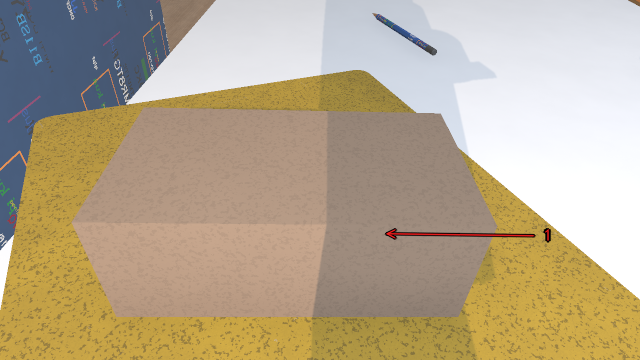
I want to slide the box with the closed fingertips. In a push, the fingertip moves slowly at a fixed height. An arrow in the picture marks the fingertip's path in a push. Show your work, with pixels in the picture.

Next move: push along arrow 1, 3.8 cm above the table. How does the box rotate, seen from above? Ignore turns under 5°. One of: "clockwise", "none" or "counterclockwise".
Center of mass: (292, 206)
Path: (533, 235) to (387, 233)
Looking along the push, its line passes 2.5 cm left of the center of mass.
Pushing on the left turns it clockwise.
Answer: clockwise
